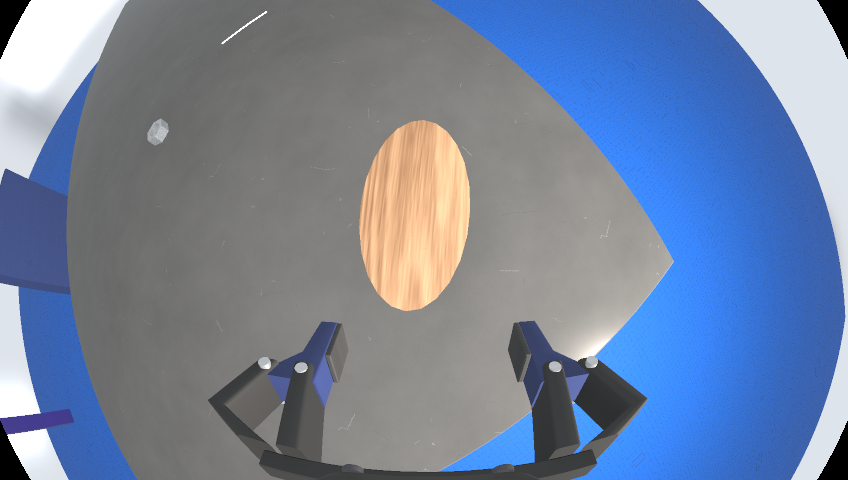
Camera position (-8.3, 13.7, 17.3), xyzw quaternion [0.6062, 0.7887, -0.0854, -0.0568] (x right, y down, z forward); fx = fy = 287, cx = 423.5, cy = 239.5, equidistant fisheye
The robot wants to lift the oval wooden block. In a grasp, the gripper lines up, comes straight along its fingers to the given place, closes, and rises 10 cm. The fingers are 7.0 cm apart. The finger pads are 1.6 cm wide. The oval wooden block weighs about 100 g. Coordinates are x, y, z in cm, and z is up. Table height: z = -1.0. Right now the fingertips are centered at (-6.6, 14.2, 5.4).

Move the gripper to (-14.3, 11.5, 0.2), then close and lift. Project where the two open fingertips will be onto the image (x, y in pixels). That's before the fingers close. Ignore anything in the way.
(363, 197) and (472, 196)

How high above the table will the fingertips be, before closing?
1.2 cm

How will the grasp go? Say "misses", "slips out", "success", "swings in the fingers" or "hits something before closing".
success

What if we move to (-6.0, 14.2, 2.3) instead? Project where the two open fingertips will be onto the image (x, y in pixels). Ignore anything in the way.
(358, 341) and (491, 341)

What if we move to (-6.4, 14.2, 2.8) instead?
(358, 334) and (495, 334)

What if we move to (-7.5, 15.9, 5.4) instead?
(388, 328) and (549, 323)
